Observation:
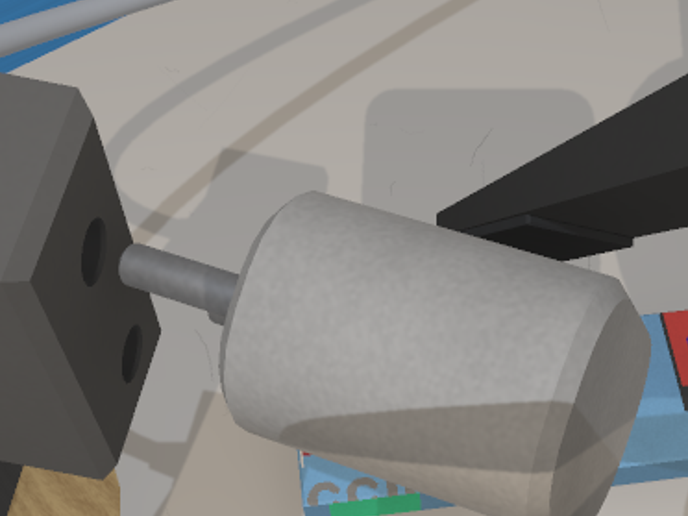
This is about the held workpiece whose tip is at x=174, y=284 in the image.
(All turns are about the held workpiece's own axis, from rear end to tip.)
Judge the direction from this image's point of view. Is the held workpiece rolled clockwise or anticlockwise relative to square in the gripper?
Clockwise
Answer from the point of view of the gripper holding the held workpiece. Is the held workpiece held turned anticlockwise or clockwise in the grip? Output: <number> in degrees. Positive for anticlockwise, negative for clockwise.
-3
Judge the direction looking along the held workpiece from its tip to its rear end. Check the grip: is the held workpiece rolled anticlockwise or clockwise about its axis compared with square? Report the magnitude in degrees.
3° anticlockwise
